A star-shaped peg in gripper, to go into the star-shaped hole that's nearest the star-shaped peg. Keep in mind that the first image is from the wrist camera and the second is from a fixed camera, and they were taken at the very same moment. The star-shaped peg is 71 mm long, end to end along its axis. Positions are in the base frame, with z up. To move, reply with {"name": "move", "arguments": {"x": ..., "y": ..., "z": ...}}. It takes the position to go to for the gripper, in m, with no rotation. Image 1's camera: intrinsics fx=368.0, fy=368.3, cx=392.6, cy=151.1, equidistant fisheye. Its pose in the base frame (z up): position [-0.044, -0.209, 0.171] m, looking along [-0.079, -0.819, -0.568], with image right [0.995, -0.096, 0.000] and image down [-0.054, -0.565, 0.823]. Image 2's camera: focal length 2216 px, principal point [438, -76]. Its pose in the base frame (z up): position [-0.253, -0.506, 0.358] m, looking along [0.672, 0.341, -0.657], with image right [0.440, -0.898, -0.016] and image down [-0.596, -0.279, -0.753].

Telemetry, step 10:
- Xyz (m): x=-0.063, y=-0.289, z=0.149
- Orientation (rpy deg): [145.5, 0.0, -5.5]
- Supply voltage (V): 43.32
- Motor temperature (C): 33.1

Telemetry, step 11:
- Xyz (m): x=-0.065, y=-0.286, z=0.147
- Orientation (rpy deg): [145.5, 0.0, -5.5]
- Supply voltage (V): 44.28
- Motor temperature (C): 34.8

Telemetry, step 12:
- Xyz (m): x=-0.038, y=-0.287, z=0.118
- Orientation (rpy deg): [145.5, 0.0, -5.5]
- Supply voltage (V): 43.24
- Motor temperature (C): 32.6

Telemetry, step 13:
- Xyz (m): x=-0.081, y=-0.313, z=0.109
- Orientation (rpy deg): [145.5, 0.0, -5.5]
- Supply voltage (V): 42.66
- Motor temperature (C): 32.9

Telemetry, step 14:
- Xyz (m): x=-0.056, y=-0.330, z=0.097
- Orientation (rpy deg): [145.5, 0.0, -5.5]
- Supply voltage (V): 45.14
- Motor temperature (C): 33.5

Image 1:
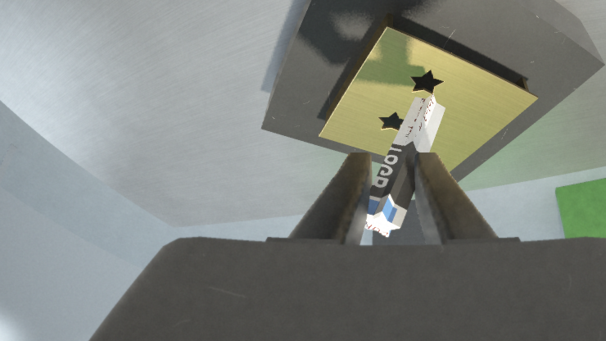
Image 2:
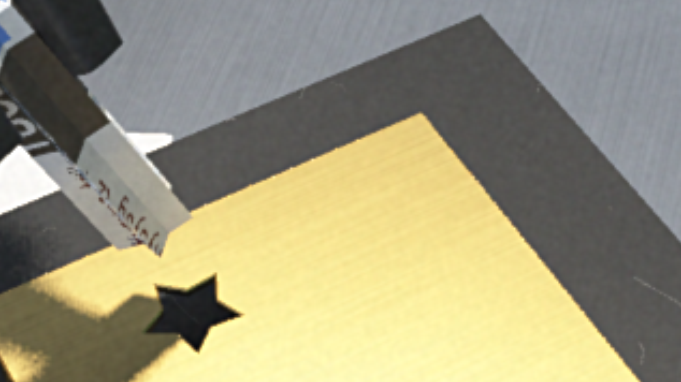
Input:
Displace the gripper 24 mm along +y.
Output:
{"name": "move", "arguments": {"x": -0.056, "y": -0.306, "z": 0.097}}
